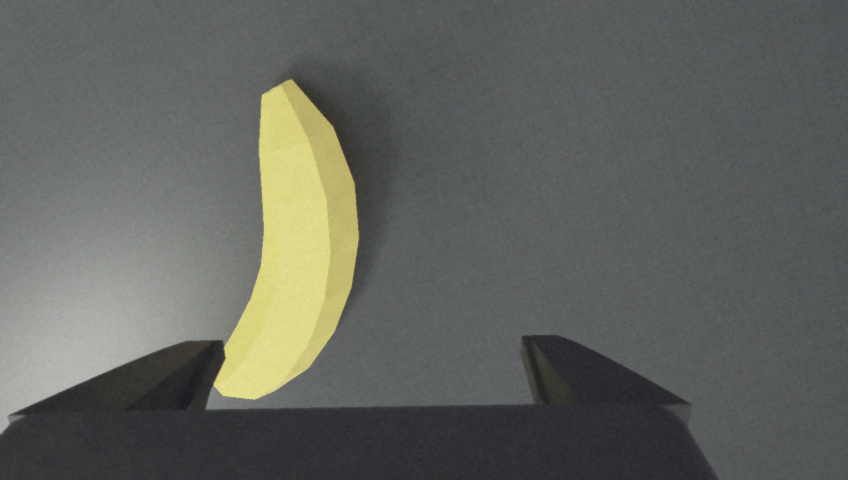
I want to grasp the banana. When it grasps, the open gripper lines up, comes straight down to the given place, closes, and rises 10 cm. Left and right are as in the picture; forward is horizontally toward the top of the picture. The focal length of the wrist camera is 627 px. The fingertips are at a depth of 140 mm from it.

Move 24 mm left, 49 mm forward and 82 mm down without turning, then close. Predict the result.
The fingers miss it, and close on air.

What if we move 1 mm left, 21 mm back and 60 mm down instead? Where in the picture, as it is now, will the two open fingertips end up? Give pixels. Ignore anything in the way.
(282, 302) and (486, 299)

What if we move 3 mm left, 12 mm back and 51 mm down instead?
(266, 288) and (482, 285)
